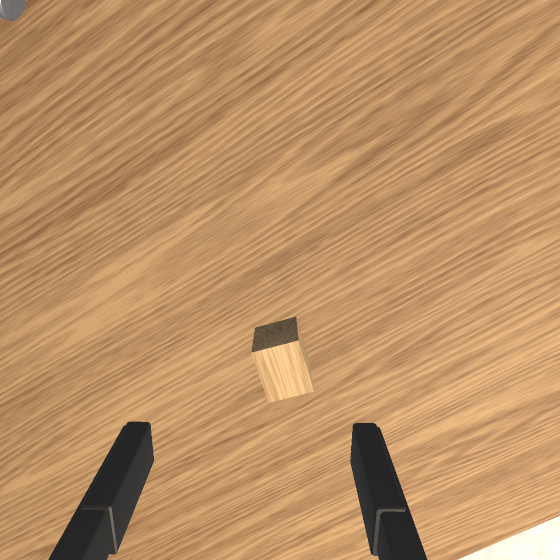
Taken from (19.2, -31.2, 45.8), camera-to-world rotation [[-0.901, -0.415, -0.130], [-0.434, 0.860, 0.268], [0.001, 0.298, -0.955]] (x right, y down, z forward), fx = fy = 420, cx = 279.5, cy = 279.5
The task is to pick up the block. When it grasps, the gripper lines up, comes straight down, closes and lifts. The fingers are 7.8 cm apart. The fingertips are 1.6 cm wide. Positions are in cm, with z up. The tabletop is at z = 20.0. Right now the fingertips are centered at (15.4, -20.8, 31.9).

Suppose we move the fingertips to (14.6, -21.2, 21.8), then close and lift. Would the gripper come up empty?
No.

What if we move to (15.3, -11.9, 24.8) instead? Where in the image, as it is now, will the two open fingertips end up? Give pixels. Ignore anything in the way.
(135, 476) and (263, 476)

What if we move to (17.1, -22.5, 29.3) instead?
(146, 359) and (325, 360)

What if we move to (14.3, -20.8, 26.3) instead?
(202, 377) and (351, 378)
